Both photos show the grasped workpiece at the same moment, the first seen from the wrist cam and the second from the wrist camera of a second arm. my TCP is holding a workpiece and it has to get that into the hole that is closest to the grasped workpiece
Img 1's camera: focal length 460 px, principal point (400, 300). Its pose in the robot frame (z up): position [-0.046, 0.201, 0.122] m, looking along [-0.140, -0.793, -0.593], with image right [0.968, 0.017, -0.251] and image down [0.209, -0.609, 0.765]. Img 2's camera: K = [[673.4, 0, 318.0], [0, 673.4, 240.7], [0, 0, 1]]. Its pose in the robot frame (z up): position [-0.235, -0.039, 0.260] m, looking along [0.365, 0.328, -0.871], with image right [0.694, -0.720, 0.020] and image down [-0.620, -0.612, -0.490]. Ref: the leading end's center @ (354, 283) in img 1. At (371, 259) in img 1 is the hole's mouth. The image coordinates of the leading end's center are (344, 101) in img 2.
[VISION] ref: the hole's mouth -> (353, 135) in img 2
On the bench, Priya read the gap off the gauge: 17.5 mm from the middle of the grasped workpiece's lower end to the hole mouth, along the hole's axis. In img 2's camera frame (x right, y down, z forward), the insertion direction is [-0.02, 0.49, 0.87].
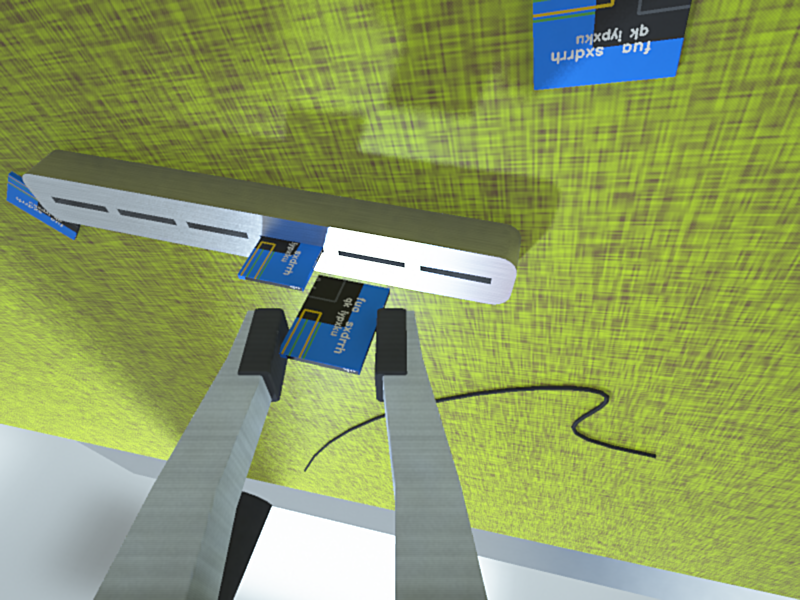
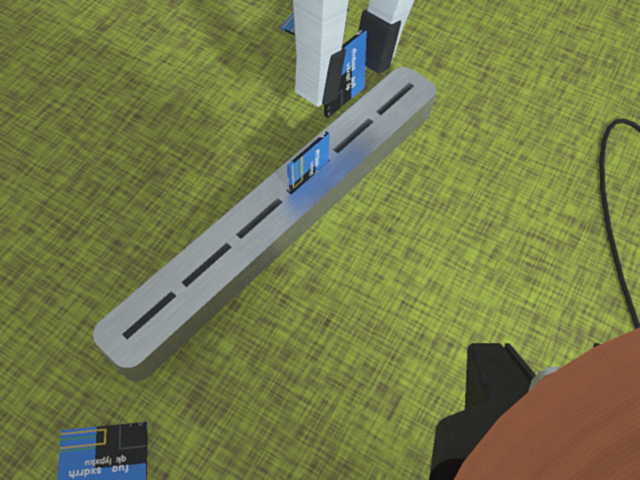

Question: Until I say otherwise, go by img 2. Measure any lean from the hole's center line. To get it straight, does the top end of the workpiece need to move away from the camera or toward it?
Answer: Toward
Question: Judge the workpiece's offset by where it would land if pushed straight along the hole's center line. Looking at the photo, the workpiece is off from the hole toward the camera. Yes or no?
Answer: No
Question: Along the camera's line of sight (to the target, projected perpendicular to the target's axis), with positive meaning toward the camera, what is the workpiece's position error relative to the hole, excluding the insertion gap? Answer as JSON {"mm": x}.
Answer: {"mm": -4}
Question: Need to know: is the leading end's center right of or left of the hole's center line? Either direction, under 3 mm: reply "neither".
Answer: Left
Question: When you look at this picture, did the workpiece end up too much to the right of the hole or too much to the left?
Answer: left
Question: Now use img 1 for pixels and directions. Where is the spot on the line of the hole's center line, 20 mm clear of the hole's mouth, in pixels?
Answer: (353, 302)
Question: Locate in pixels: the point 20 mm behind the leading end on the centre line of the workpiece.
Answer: (332, 330)
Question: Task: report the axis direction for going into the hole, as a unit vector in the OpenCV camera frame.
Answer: [0.25, -0.77, 0.59]
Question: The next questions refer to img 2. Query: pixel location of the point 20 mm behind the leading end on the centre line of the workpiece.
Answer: (344, 67)
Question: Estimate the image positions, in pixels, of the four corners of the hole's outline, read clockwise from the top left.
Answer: (332, 149), (368, 118), (373, 121), (337, 153)
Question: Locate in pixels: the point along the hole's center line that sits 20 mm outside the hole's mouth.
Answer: (356, 106)
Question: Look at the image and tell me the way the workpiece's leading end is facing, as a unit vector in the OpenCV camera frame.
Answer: [0.03, 0.53, 0.85]
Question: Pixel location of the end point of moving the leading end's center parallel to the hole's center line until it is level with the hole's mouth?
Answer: (342, 127)
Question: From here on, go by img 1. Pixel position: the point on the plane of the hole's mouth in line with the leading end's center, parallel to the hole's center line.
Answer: (370, 245)
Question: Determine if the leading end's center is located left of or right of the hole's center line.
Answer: Left
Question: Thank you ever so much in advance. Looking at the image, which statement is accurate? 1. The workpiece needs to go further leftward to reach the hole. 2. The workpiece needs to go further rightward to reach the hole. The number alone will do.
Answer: 2
